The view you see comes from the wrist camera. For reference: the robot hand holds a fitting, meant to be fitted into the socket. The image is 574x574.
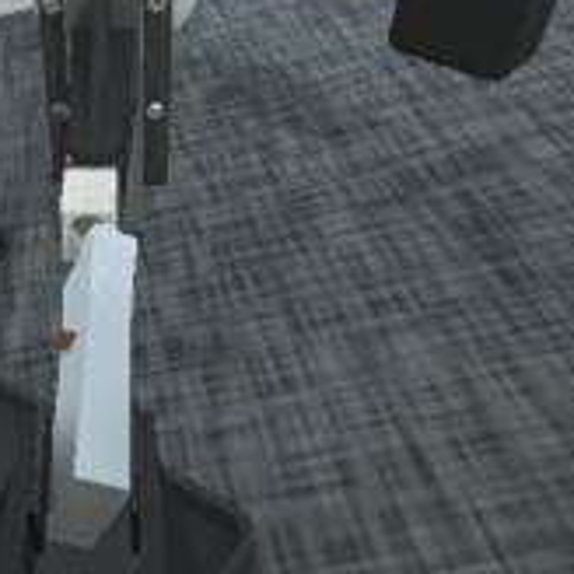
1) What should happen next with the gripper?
Roll the fitting 22 degrees anticlockwise, as seen from its rear end. Move the fitting 2.7 mm to the left and 4.3 mm further from the camera. Then push it straight in.
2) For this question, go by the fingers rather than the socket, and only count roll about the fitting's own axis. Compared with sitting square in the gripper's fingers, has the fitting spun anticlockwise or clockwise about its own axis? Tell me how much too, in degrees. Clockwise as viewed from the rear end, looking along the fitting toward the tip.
Clockwise, 22 degrees
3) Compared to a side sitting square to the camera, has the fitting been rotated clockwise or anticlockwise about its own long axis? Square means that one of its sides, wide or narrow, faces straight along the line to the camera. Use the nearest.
Clockwise
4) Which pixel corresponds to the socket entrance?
(88, 237)
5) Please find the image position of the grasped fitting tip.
(100, 242)
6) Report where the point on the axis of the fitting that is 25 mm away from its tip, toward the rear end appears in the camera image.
(95, 328)
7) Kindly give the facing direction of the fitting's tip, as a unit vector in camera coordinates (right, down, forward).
[0.05, -0.69, 0.72]
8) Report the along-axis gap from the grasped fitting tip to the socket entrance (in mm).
6.6 mm
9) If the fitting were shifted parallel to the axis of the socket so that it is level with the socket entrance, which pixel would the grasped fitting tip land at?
(102, 222)
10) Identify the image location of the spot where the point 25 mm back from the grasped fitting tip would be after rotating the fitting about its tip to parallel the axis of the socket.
(95, 328)
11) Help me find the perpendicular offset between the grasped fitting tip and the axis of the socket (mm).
5.1 mm
